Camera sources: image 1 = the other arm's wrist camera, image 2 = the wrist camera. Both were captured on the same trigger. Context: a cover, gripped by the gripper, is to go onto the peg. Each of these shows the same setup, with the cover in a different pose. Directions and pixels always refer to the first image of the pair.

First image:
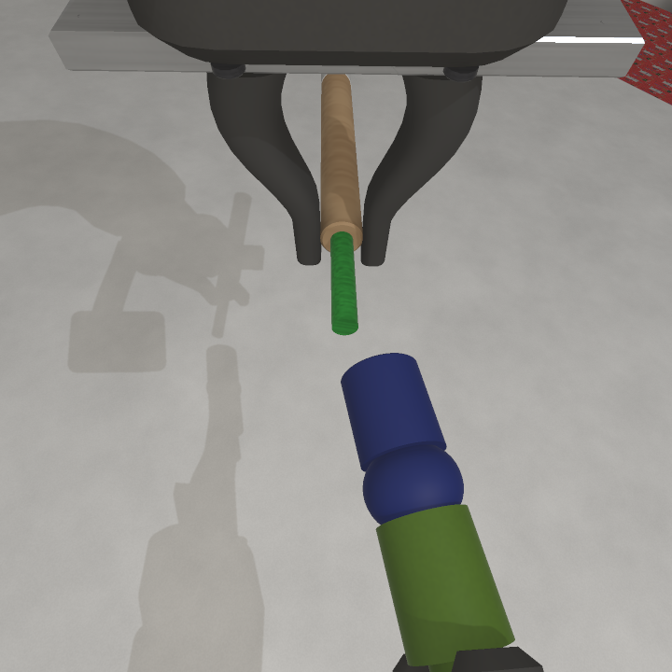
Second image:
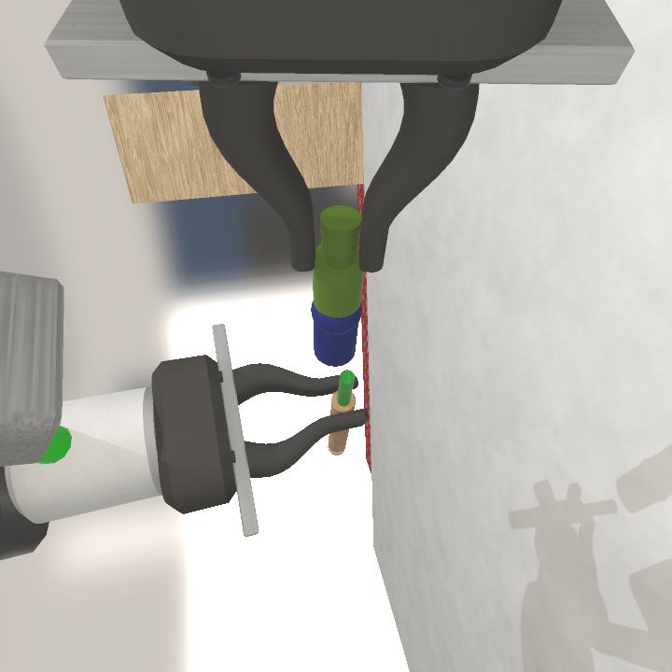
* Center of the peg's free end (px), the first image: x=344, y=327

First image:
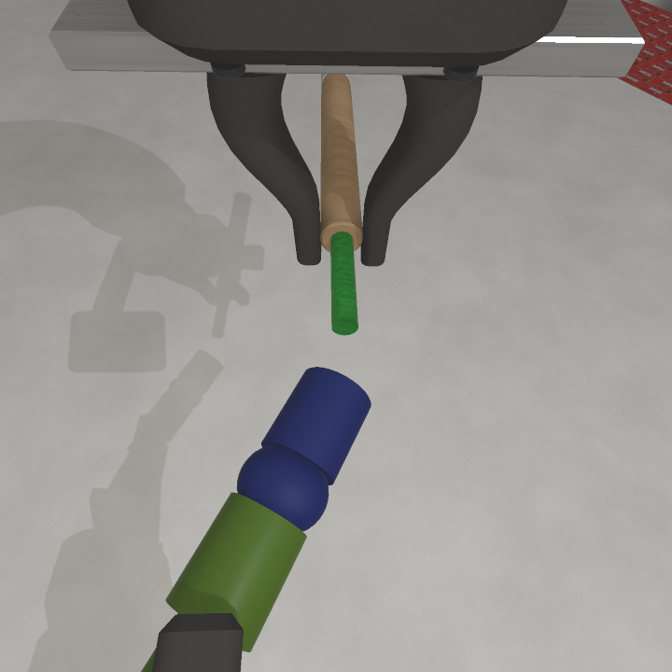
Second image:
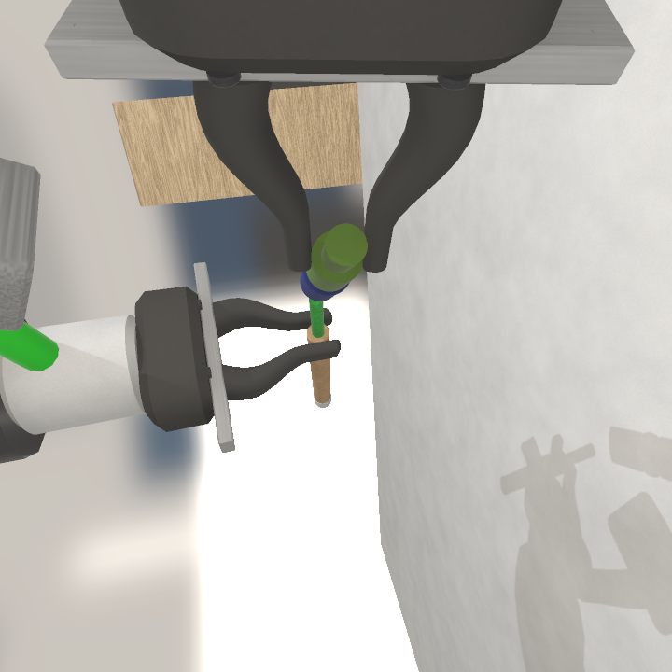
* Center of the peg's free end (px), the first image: x=344, y=327

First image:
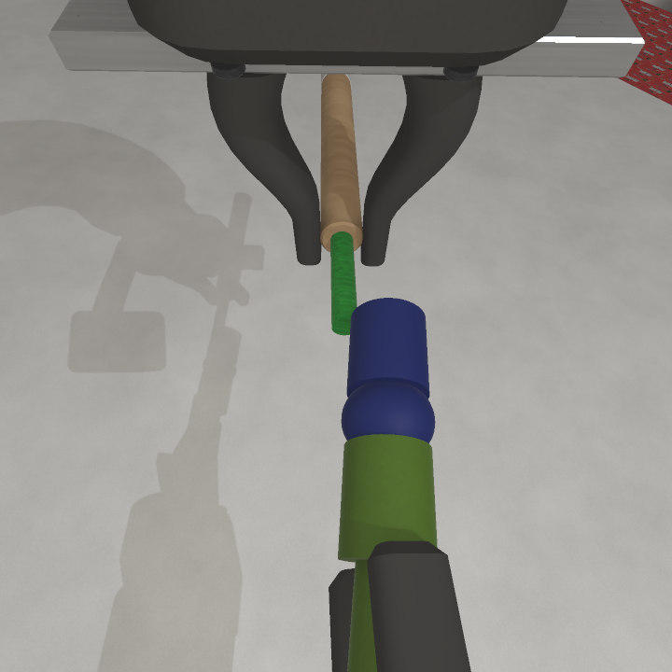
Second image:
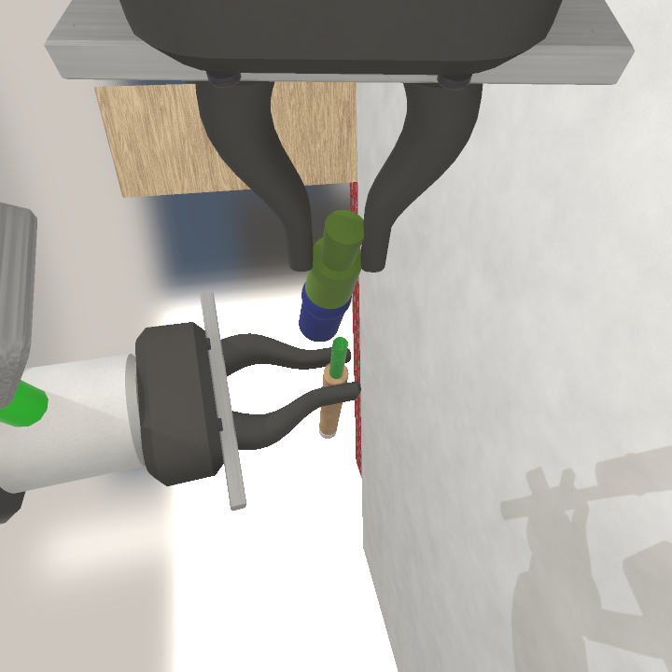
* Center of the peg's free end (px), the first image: x=344, y=327

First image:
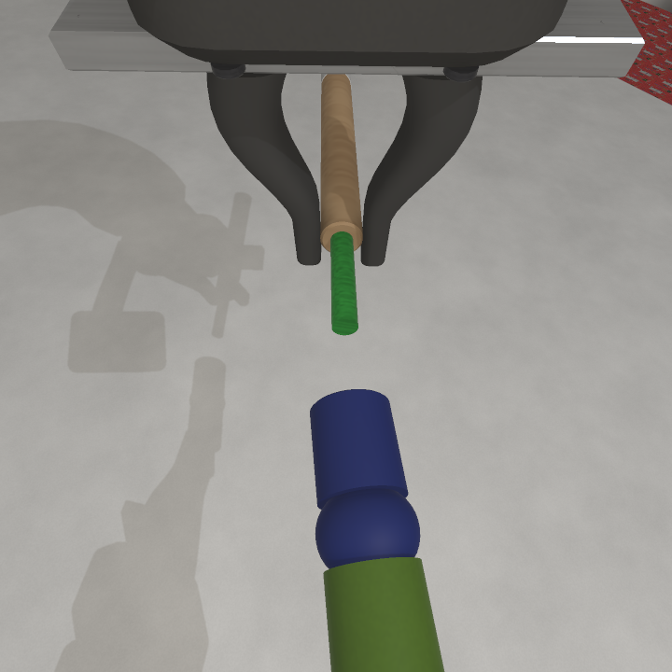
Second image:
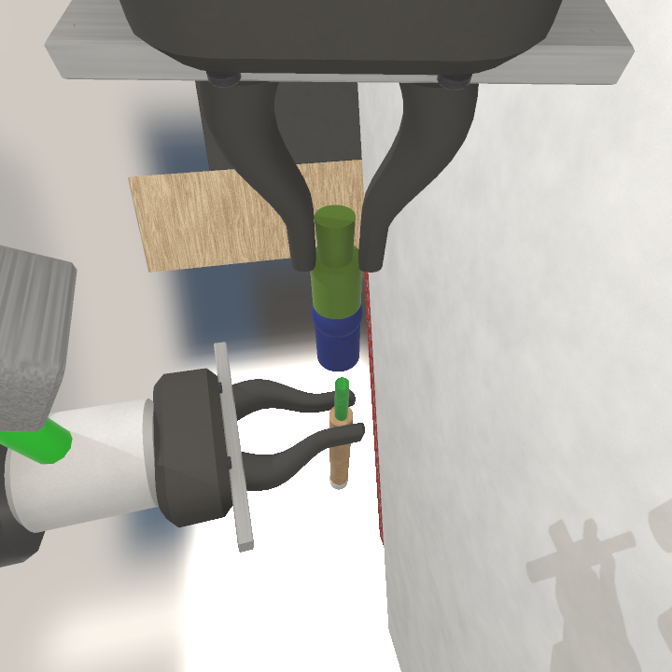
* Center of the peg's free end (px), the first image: x=344, y=327

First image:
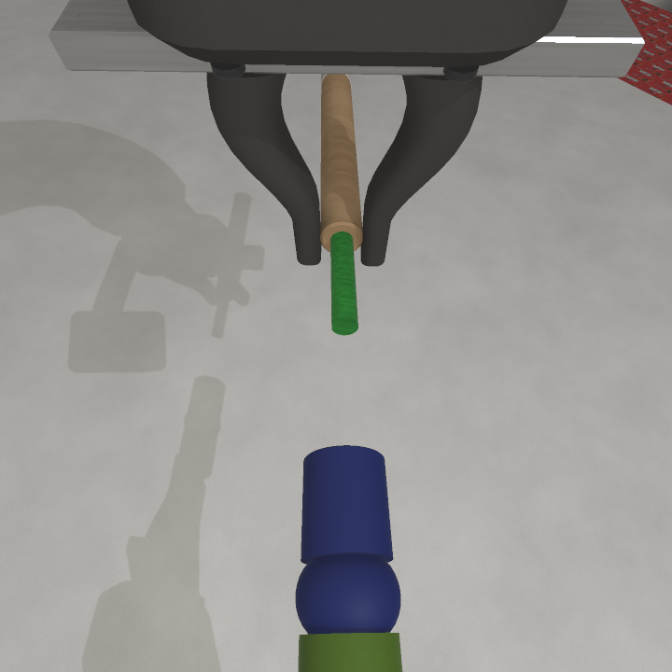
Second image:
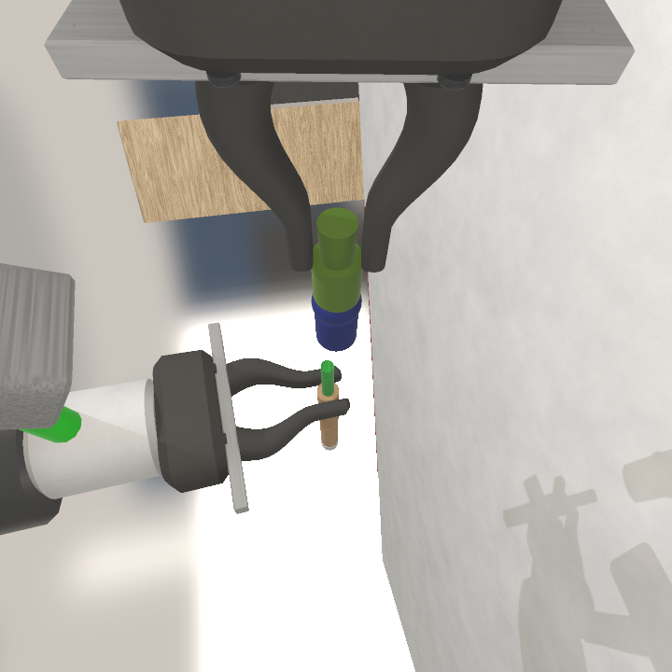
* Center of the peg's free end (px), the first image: x=344, y=327

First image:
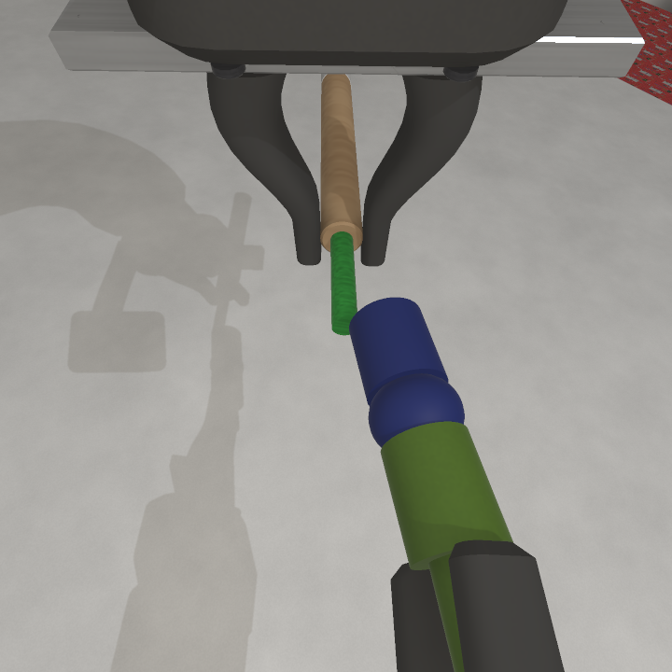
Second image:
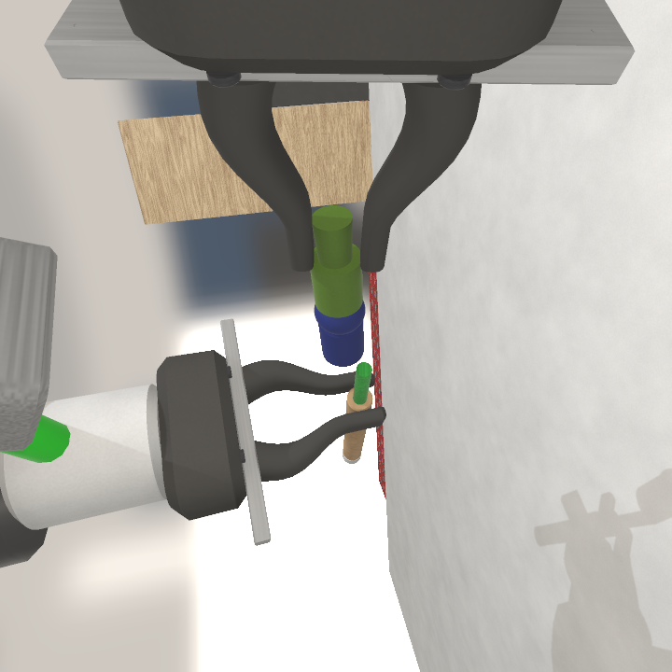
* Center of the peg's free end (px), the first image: x=344, y=327
